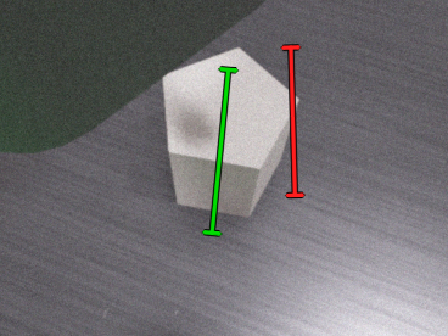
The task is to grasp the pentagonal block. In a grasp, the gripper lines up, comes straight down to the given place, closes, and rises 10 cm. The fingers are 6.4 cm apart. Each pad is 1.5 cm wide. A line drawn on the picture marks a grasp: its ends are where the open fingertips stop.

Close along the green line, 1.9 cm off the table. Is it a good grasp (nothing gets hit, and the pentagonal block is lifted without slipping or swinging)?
Yes
